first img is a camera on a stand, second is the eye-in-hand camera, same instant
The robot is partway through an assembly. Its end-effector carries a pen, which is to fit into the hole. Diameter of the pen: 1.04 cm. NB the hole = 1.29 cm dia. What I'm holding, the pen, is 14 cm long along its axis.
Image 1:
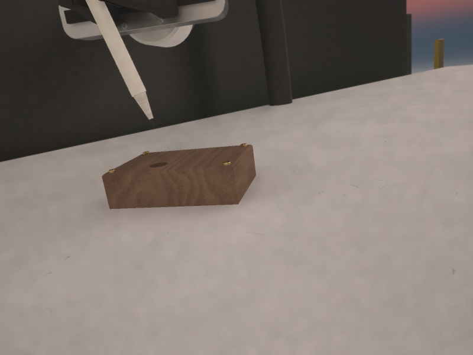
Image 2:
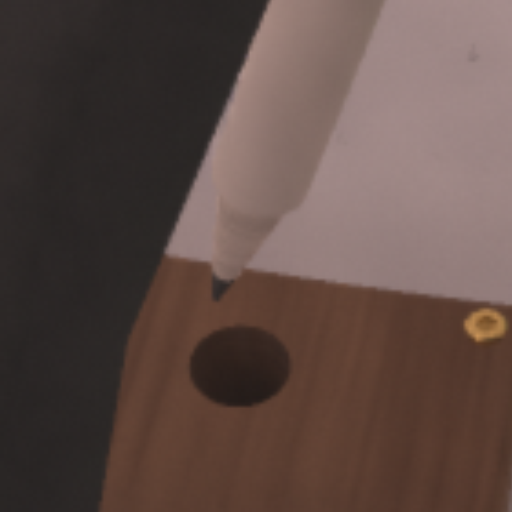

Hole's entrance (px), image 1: x=158, y=164
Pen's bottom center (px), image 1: x=155, y=126
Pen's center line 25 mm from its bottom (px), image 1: x=138, y=92
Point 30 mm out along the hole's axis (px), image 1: x=150, y=121
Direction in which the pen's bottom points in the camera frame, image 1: [0.39, 0.89, 0.23]
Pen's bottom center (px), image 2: x=215, y=297
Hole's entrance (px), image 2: x=239, y=365
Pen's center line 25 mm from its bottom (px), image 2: x=261, y=173
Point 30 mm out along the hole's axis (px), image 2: x=220, y=229
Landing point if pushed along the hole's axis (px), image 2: x=232, y=408
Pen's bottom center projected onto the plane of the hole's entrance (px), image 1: x=161, y=162
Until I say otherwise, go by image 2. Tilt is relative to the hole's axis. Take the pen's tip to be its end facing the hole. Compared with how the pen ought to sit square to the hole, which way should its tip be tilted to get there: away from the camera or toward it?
Toward it
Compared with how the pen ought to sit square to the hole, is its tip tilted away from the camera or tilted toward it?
Away from the camera
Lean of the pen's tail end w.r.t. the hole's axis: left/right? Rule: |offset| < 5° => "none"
Right
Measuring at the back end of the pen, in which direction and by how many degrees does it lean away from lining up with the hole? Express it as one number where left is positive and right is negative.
-15°
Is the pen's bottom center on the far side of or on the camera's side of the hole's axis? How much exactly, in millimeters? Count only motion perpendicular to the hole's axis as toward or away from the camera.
6.5 mm to the camera's side
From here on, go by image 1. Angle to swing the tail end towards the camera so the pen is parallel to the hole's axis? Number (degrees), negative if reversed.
+6
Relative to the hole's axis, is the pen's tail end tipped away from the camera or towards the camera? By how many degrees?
6° away
